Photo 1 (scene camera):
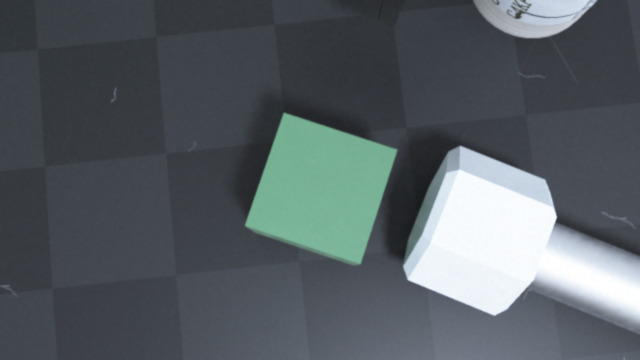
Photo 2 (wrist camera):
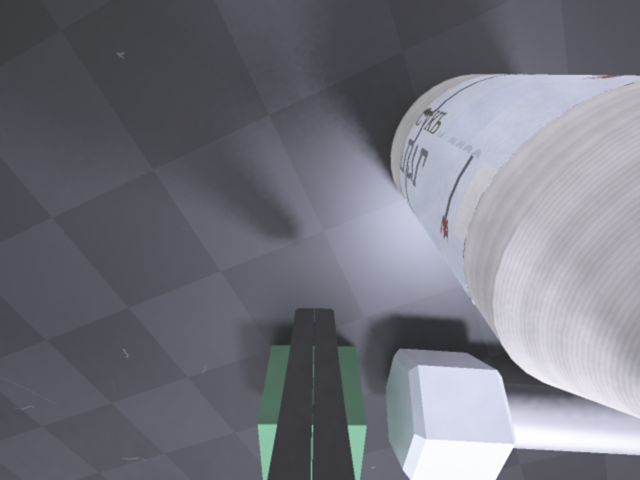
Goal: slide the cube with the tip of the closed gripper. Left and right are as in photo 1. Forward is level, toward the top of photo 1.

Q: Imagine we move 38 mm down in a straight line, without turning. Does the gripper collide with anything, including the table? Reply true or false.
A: true
